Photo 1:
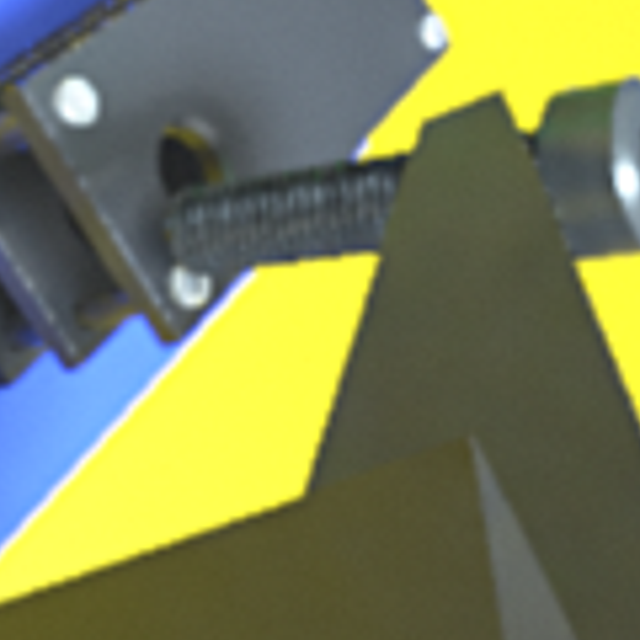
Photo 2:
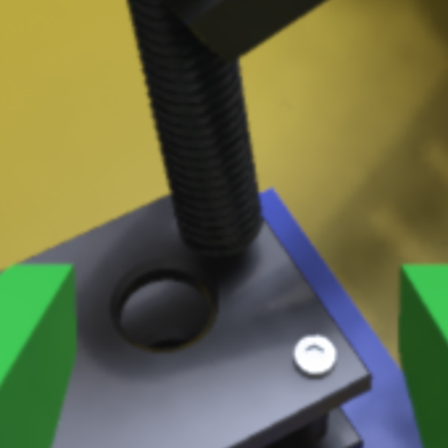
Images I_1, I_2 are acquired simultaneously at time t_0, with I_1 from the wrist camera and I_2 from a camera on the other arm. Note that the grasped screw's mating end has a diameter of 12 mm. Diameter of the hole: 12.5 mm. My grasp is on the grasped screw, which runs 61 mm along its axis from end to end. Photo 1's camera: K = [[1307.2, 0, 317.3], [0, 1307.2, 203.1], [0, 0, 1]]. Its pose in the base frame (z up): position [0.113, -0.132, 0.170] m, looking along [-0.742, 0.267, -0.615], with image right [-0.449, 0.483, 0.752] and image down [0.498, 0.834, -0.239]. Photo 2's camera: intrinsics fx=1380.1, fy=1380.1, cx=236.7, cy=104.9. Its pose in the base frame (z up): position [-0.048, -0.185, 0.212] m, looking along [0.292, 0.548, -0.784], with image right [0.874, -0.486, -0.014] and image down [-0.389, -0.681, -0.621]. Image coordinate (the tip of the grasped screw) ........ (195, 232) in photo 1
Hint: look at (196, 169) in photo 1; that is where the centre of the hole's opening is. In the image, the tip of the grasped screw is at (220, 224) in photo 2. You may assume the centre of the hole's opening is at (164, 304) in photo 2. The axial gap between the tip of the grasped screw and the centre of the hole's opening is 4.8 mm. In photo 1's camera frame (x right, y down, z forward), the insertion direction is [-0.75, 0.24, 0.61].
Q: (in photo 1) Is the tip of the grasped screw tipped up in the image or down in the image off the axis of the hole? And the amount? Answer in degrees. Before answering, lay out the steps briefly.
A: Tip at (195, 232)
50 mm back along its center line: (560, 177)
If it were straight, that would be at (530, 123)
The difference has a component of 61.9 px down in the image
At about 9.51 px/mm, that's 61.9 / 9.51 = 6.5 mm
Its rear end leans asin(6.5 / 50) = 7° that way, so its tip points up in the image
Answer: Up, 7°

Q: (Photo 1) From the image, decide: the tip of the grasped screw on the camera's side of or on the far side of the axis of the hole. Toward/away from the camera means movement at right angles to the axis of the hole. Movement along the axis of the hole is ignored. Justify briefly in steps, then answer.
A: Photo 1: tip at (195, 232), hole at (196, 169)
Photo 2: tip at (220, 224), hole at (164, 304)
Let g be the gap along the axis, d the offset away from photo 1's camera, and s the offset downward in photo 1
s ≈ 7.8 mm
In photo 1 it looks -3.0 mm out along the axis: 0.74 g + 0.67 d - 0.02 s = -3.0
In photo 2 it looks 8.7 mm across the axis (right is positive): -1.0 d - 0.08 s = 8.7
Solving: g = 4.6 mm, d = -9.3 mm
Answer: Camera's side

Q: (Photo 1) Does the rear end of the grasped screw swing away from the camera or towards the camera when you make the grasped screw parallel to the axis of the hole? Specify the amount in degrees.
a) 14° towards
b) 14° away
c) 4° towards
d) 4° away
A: c
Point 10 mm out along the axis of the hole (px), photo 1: (250, 149)
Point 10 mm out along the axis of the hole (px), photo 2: (160, 264)
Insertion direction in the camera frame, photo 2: [0.01, 0.62, 0.78]
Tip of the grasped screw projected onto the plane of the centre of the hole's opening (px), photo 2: (221, 243)
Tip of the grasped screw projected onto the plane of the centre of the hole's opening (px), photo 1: (169, 240)
